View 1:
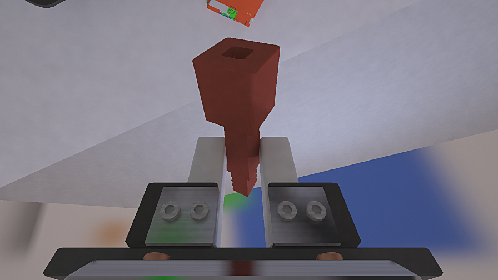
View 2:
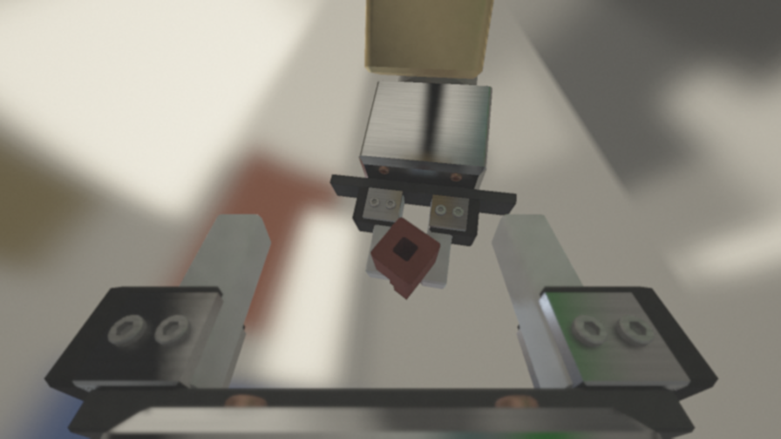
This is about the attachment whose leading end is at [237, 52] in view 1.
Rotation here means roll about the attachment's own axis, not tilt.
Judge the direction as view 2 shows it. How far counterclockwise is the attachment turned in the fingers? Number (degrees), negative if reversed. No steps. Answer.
-28

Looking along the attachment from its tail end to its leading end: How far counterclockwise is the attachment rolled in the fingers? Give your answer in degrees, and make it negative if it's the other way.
28

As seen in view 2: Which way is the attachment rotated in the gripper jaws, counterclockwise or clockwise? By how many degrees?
clockwise, 28 deg

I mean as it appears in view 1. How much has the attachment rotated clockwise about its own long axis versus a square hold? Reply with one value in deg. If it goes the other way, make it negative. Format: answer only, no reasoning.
28
